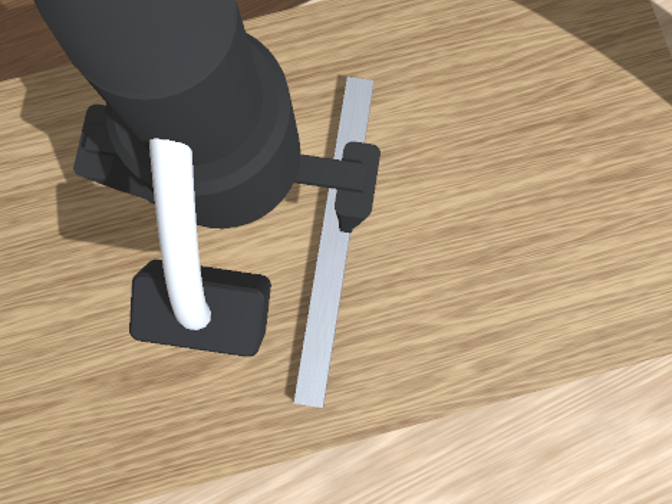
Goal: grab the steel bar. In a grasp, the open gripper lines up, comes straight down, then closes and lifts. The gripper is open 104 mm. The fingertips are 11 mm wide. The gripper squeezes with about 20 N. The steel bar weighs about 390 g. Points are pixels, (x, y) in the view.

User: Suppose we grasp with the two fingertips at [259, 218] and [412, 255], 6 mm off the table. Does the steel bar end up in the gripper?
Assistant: Yes
